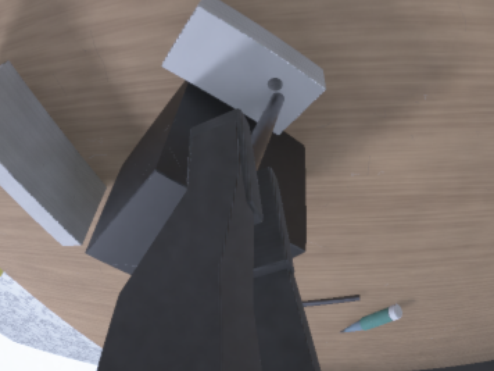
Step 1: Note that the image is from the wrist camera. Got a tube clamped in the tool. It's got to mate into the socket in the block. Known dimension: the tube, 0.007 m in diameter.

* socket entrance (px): (275, 84)
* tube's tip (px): (277, 99)
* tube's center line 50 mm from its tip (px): (259, 138)
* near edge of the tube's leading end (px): (278, 92)
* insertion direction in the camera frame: [0.17, -0.72, 0.67]
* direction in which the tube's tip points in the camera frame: [0.30, -0.48, 0.82]
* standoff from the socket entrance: 1 mm
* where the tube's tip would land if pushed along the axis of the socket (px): (277, 97)
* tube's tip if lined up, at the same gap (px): (275, 85)
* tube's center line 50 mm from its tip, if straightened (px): (274, 171)

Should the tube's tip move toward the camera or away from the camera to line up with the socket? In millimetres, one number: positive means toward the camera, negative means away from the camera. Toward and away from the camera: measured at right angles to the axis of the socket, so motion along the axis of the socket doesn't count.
8

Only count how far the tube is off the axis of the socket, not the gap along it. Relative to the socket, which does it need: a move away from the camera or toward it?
toward

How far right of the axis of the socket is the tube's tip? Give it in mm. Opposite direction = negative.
1

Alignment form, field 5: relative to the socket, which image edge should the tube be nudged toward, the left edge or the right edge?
Left edge

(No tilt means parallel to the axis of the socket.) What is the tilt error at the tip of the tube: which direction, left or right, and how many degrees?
Right, 7°

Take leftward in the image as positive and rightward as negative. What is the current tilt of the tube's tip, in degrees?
-7°

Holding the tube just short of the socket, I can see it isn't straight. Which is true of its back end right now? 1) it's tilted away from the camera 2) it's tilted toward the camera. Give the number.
2
